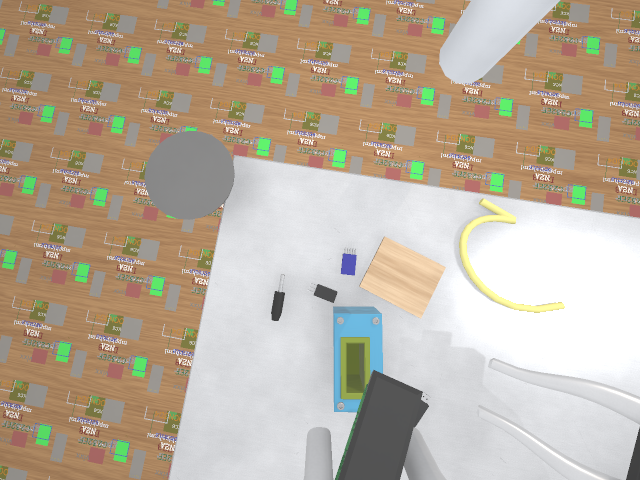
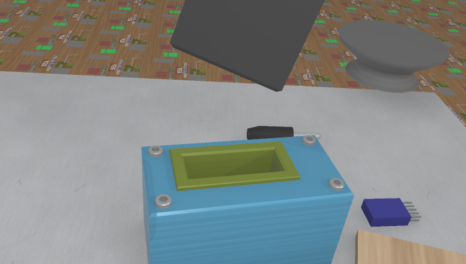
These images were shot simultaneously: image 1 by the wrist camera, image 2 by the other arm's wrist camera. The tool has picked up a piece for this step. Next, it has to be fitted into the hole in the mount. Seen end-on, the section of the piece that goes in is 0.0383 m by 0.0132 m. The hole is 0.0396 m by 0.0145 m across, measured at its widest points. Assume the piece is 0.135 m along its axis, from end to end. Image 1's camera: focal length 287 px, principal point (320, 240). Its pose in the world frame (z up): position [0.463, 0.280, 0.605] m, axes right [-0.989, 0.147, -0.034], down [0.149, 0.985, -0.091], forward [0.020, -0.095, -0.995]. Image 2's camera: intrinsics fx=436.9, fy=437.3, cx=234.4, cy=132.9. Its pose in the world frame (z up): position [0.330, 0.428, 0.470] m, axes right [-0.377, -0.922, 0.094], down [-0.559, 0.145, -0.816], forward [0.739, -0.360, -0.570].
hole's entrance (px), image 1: (355, 368)
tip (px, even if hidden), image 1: (371, 406)
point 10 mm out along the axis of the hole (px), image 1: (356, 372)
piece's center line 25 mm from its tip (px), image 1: (371, 410)
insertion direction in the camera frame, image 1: [0.03, 0.09, 1.00]
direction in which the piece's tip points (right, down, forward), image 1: [0.16, 0.42, 0.89]
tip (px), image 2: (226, 66)
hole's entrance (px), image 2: (233, 162)
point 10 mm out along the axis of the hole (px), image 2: (236, 142)
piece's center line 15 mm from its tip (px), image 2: (244, 23)
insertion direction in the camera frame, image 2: [-0.09, 0.82, 0.57]
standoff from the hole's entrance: 46.4 mm
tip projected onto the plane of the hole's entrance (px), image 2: (216, 173)
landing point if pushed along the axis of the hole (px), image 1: (363, 379)
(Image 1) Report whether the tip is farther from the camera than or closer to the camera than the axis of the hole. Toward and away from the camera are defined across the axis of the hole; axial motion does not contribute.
farther
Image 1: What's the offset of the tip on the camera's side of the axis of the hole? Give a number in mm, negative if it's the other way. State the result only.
-9.8
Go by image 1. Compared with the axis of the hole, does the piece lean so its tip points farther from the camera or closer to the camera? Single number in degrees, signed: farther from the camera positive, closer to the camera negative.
21.0
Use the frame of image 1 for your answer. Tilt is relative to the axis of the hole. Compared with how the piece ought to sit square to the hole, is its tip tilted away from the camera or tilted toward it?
Away from the camera
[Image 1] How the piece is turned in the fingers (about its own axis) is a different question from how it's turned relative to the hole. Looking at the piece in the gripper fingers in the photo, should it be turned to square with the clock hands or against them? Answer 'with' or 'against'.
against
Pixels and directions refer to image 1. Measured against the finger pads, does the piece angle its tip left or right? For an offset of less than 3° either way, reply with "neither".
right
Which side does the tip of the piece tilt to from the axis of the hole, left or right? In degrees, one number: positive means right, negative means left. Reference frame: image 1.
1.8
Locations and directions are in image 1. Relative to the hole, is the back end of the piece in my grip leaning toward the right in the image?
No
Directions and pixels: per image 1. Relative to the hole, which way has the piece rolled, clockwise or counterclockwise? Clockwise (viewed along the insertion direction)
clockwise
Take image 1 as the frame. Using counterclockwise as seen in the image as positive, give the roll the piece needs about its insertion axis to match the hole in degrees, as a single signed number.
21.3
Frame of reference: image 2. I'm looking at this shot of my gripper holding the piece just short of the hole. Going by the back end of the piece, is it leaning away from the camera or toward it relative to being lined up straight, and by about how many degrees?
Away from the camera, 13.1°
